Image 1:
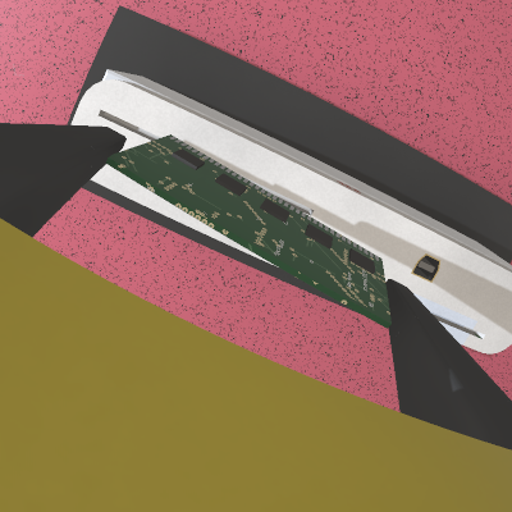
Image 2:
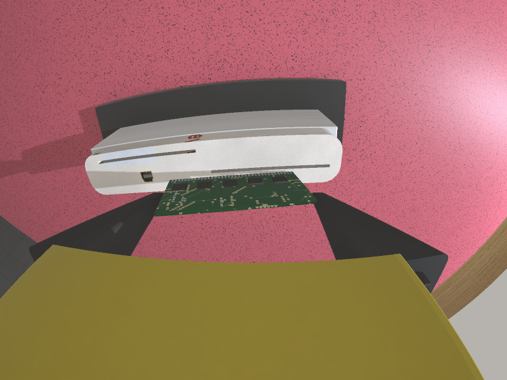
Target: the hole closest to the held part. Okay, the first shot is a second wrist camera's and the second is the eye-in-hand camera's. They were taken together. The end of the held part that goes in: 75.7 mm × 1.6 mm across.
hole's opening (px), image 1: (204, 162)
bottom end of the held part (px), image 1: (275, 198)
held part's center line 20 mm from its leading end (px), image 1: (263, 217)
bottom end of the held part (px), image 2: (231, 176)
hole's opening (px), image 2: (271, 168)
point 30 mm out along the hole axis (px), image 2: (275, 194)
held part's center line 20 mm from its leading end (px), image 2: (234, 189)
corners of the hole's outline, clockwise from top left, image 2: (212, 170), (328, 164), (327, 167), (213, 173)
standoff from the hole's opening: 7.2 mm
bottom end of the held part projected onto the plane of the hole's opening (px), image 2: (232, 170)
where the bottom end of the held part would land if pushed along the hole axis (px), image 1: (274, 193)

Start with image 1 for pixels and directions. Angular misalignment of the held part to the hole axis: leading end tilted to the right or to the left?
right

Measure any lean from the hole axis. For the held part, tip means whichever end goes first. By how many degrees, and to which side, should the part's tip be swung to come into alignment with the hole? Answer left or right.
11 degrees, left

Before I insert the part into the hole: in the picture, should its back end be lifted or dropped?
Lifted

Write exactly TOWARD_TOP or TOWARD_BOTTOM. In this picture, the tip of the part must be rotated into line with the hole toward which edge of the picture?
TOWARD_BOTTOM

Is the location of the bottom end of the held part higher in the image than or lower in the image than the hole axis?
lower

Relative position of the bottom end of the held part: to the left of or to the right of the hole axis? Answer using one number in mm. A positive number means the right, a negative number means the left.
21.8

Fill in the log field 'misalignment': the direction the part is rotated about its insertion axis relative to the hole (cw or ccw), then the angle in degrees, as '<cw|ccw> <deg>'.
cw 3

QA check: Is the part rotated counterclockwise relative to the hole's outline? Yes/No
No

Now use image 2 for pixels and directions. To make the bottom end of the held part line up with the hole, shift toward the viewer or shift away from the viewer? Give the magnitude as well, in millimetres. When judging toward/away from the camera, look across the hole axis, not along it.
toward, 1.9 mm
